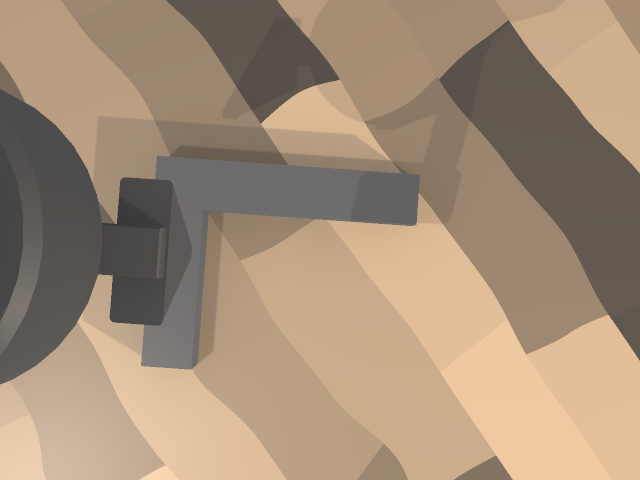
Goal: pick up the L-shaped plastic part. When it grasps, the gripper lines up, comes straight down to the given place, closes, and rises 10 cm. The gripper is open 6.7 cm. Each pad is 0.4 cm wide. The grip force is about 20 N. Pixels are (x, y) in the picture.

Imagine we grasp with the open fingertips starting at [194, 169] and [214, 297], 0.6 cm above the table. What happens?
A finger hits the L-shaped plastic part on the way in.
